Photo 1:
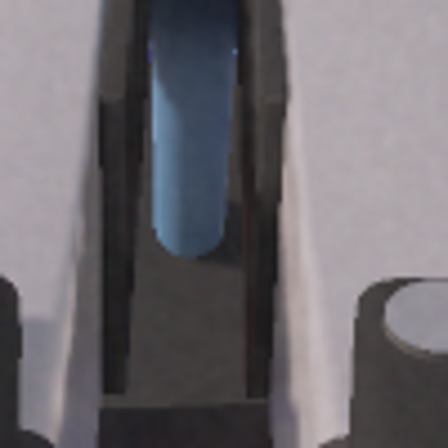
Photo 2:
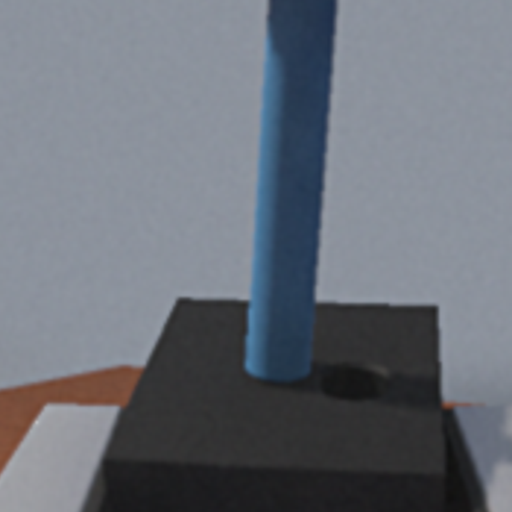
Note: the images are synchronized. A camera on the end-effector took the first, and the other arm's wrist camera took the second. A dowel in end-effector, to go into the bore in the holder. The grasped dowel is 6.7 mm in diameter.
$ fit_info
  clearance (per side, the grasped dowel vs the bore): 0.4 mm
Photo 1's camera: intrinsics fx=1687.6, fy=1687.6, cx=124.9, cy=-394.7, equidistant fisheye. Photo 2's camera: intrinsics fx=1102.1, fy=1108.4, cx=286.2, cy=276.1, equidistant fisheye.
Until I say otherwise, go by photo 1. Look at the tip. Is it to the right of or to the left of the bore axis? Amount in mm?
8.0 mm left
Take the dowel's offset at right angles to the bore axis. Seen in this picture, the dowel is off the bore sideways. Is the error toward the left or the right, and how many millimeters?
Toward the left, 8.0 mm
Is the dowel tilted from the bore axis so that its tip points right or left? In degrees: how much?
4° left
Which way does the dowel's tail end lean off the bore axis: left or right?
right
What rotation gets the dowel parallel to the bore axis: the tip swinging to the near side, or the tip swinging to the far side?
far side
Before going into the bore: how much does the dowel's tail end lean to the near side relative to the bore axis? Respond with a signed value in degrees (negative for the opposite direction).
-4
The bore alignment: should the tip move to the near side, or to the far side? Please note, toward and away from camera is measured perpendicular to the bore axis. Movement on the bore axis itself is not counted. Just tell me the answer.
near side
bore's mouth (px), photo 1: (274, 236)
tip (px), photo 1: (190, 225)
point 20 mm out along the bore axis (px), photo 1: (270, 166)
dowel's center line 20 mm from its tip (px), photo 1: (191, 138)
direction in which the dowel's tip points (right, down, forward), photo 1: [0.02, 0.69, 0.72]
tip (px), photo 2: (278, 367)
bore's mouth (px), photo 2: (355, 380)
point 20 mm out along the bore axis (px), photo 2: (357, 195)
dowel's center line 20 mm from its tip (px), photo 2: (290, 181)
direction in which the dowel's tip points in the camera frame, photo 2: [-0.06, 0.94, 0.32]
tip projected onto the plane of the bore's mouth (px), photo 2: (278, 371)
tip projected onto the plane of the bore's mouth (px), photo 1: (190, 227)
